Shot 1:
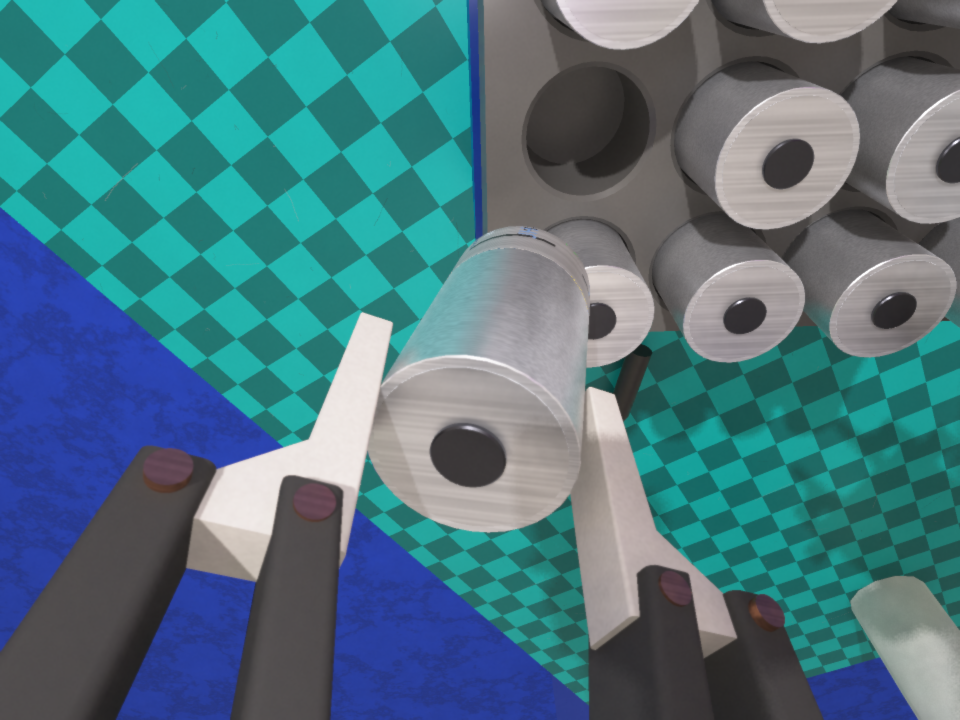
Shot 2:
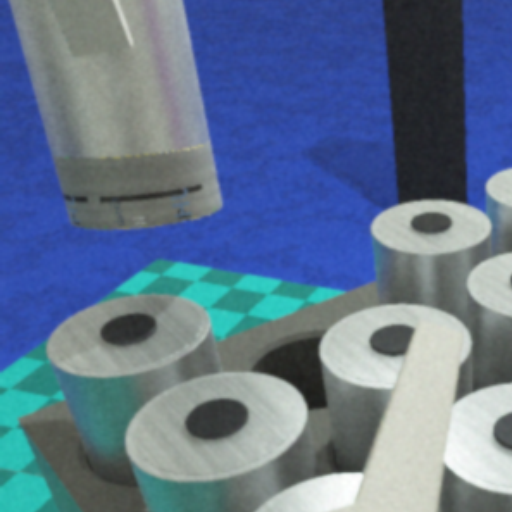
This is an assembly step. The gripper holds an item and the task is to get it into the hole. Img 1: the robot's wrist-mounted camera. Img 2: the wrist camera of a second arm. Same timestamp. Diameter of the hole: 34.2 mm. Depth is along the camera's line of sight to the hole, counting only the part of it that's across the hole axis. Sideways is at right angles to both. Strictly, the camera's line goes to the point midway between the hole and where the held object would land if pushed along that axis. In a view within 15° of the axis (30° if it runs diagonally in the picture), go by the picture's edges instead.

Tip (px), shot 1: (520, 293)
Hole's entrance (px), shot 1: (588, 136)
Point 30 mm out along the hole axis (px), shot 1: (611, 170)
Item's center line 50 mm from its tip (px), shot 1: (482, 411)
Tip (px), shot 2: (149, 214)
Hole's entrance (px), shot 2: (314, 367)
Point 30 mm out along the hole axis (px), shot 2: (297, 269)
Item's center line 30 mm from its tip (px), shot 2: (117, 79)
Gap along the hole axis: 44 mm
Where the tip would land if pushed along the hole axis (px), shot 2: (190, 365)
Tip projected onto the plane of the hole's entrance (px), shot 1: (507, 222)
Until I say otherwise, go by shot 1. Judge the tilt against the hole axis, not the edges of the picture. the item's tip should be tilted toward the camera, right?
yes
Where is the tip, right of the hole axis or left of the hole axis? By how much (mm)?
Left, 30 mm
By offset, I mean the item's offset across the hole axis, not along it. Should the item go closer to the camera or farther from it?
Closer
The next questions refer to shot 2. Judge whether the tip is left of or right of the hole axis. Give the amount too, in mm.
Left, 30 mm
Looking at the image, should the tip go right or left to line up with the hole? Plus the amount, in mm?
Right, 30 mm
